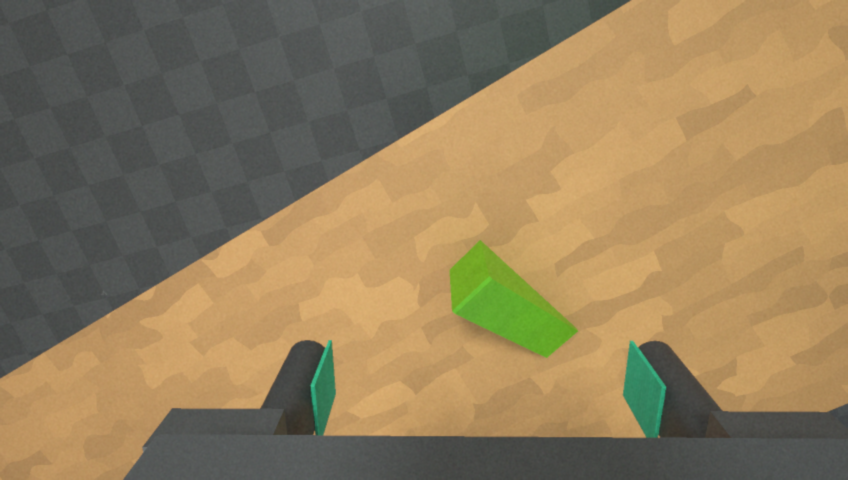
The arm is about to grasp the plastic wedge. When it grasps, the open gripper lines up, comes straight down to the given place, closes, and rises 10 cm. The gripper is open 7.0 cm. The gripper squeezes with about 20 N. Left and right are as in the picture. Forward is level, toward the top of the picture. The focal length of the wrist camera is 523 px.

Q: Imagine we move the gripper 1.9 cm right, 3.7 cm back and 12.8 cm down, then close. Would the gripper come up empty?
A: No.

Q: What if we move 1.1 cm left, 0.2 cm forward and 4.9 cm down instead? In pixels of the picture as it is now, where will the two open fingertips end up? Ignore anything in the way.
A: (326, 280) and (540, 280)

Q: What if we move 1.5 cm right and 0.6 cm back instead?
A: (394, 388) and (683, 390)

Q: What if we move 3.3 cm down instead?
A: (354, 307) and (588, 307)

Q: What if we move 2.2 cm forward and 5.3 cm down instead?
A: (360, 217) and (577, 216)

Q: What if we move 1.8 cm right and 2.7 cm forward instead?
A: (406, 264) and (721, 264)

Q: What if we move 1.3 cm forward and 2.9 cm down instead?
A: (350, 270) and (596, 270)
